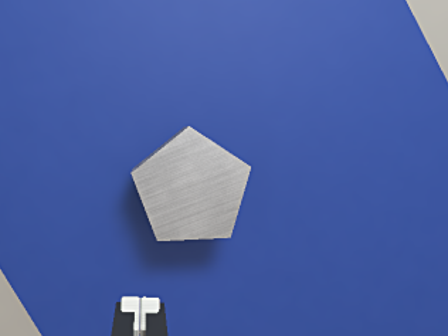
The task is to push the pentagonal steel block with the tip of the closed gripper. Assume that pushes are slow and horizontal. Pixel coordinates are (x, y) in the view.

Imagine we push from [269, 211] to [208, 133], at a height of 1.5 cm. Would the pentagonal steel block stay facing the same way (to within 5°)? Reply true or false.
false
